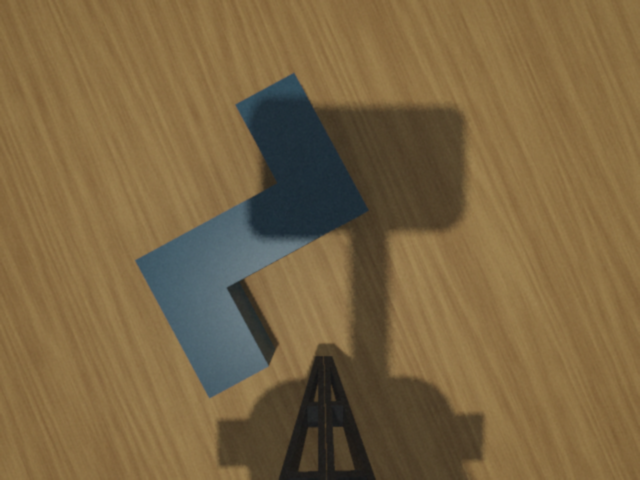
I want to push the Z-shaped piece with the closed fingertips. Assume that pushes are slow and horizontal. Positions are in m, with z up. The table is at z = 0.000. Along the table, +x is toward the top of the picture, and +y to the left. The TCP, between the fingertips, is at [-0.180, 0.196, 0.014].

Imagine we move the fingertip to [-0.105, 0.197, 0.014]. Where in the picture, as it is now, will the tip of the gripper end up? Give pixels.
[320, 160]

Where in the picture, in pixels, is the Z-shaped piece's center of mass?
[256, 235]

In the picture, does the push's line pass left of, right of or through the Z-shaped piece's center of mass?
Right of it

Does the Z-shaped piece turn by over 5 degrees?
Yes.

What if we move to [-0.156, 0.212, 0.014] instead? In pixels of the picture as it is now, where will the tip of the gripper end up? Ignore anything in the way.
[282, 296]

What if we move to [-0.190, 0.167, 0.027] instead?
[407, 398]
